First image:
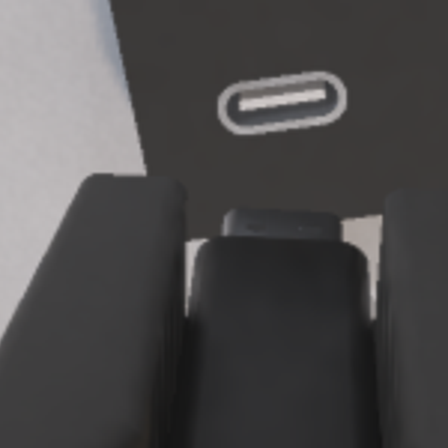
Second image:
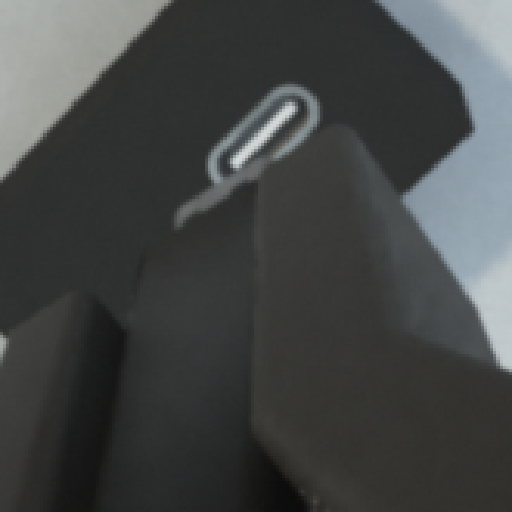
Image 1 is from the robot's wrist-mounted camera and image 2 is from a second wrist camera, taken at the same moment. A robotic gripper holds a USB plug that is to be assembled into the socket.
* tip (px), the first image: [283, 225]
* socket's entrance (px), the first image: [282, 103]
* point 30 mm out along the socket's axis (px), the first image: [272, 275]
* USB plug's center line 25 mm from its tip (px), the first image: [275, 413]
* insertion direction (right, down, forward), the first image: [0.01, -0.49, 0.87]
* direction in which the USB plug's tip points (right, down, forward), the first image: [0.01, -0.50, 0.87]
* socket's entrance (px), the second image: [262, 139]
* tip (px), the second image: [228, 196]
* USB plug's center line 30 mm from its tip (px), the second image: [209, 427]
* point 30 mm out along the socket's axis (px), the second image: [257, 319]
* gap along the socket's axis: 16.2 mm
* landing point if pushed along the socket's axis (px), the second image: [234, 113]
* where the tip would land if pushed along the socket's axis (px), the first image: [287, 138]
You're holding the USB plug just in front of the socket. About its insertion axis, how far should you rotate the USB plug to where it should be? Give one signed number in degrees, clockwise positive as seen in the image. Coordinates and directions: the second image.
-11.5°
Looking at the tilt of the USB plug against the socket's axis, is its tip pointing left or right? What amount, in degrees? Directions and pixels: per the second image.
right, 0.2°
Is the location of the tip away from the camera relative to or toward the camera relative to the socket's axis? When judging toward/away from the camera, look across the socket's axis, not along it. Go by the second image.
toward
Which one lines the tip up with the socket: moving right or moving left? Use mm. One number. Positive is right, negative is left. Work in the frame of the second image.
2.2
